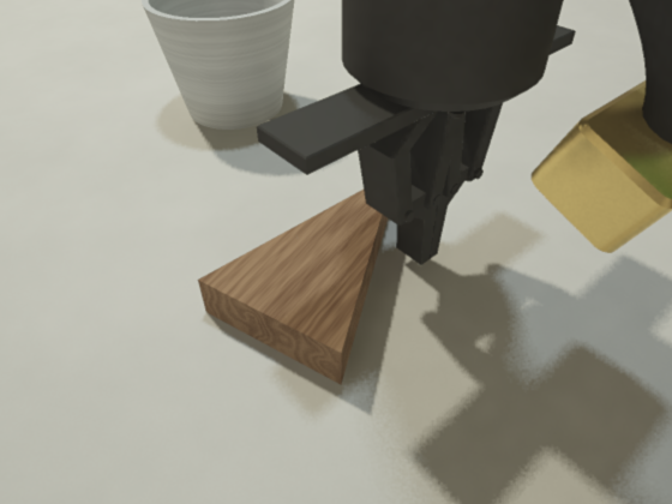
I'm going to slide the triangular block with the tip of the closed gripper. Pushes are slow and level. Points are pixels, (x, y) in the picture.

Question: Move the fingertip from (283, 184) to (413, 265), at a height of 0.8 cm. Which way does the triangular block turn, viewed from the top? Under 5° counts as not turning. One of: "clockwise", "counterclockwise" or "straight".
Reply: clockwise
